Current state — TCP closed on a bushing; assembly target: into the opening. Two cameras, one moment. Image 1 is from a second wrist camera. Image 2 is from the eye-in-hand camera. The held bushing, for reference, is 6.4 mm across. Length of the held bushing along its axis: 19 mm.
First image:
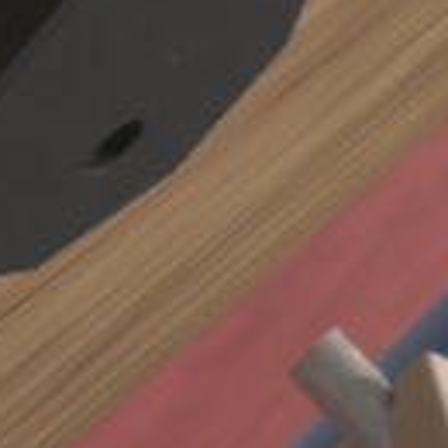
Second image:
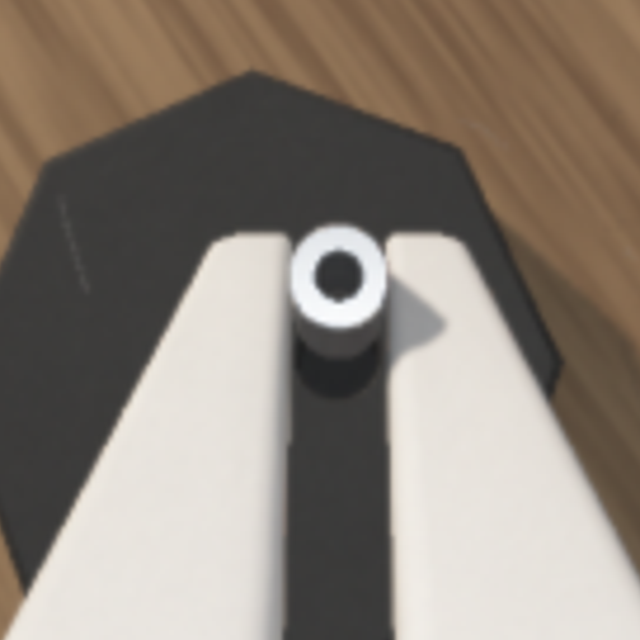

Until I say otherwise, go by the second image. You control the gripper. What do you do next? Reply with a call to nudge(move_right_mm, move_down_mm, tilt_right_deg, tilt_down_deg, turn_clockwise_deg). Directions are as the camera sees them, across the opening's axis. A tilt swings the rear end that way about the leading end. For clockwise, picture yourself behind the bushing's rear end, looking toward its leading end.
nudge(0.0, 0.1, 0, 0, 0)

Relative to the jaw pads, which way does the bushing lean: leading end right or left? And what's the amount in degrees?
0°

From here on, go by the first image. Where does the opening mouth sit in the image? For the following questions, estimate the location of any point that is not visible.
(115, 147)

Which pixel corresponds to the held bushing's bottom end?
(312, 352)

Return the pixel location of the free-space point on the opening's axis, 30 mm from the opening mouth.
(327, 369)

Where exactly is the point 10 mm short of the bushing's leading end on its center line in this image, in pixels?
(386, 430)

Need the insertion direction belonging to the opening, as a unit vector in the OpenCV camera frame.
[-0.70, -0.68, 0.23]

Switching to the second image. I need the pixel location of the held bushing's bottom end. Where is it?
(338, 312)

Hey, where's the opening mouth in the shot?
(338, 355)

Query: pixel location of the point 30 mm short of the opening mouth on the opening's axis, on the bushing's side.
(338, 310)

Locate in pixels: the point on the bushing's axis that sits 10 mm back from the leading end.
(338, 294)

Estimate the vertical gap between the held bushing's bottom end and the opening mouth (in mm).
27.8

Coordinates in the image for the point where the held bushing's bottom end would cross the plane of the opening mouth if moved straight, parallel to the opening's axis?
(338, 353)

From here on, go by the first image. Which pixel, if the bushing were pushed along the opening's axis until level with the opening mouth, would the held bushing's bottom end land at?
(116, 147)
